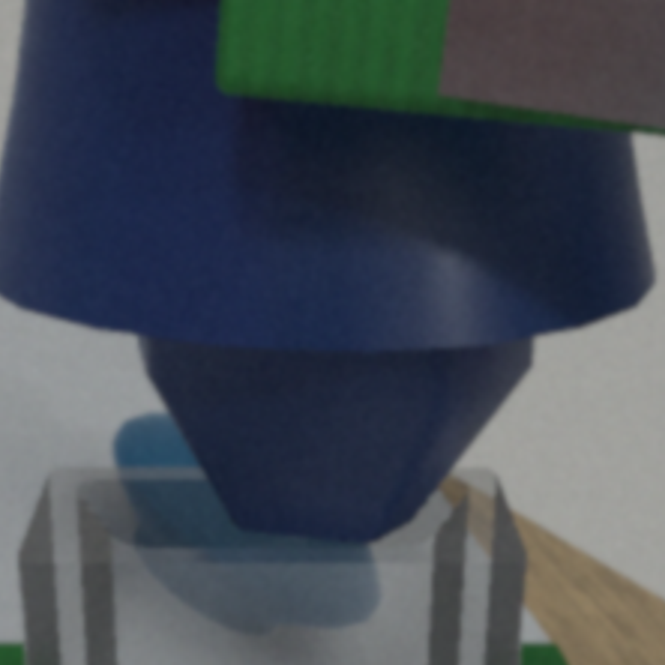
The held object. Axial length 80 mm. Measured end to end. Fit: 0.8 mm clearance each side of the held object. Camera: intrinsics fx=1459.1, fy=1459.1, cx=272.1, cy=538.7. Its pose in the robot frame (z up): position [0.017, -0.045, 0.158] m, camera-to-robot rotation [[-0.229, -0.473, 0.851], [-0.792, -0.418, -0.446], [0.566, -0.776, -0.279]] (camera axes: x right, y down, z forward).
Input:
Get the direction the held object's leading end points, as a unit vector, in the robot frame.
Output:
[-0.09, -0.56, -0.83]

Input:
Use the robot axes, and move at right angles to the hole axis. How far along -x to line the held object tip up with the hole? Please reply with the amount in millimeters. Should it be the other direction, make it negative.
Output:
-5

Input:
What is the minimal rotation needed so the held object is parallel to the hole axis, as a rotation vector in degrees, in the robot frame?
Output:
[0, 0, 0]

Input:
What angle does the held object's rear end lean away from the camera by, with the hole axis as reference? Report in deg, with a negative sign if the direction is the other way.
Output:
0

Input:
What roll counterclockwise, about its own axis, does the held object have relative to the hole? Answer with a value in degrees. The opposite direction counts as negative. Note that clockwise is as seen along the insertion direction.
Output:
-14

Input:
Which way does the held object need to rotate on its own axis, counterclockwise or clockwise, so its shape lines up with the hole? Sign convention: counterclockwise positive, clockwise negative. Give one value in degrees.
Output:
14

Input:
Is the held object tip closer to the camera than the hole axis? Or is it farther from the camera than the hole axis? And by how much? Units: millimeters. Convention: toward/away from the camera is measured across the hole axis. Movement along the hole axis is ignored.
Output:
Closer, 4 mm

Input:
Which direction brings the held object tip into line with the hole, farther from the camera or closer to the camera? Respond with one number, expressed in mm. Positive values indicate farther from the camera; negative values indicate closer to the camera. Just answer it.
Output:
4
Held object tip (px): [311, 522]
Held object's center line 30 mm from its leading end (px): [318, 164]
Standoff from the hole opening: 1 mm
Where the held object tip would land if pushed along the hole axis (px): [311, 529]
